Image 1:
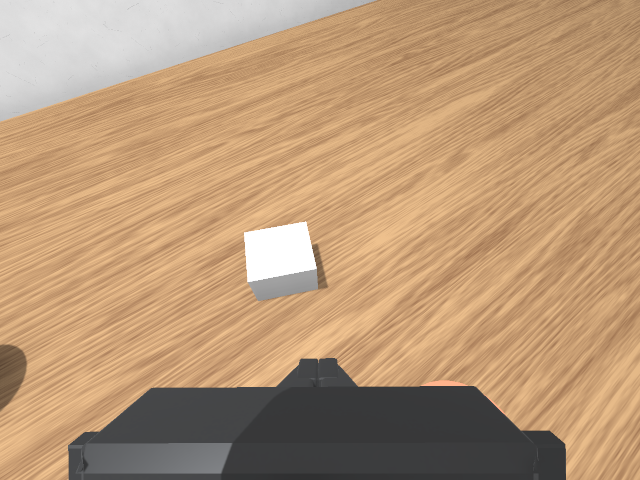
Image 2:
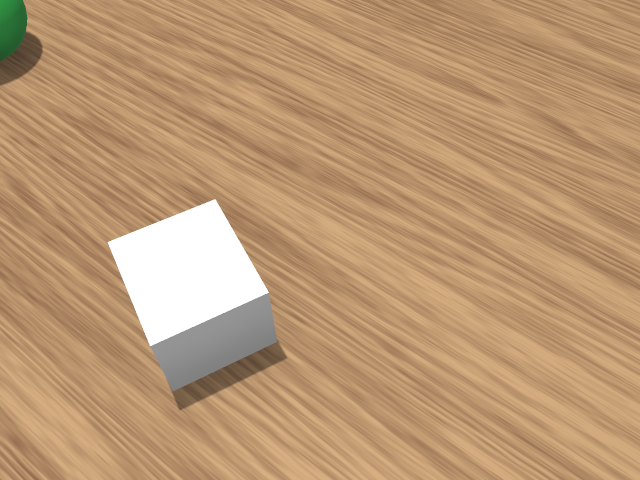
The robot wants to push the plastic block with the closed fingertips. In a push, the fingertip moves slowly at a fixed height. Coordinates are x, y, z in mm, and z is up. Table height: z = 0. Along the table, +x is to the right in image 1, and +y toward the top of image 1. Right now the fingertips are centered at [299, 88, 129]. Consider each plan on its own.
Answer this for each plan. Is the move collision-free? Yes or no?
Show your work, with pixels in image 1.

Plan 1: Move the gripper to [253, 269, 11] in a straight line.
Path of the gripper's tip: [318, 369] to [280, 215]
Height above the table: 129 mm to 11 mm
After 155 mm, a finger hits the plastic block at [284, 241].
Answer: No

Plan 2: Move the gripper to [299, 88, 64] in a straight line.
Path of the gripper's tip: [318, 369] to [321, 387]
Height above the table: 129 mm to 64 mm
Nothing is in the way.
Answer: Yes

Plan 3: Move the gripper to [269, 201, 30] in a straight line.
Path of the gripper's tip: [318, 369] to [290, 258]
Height above the table: 129 mm to 30 mm
After 128 mm, a finger hits the plastic block at [291, 273].
Answer: No
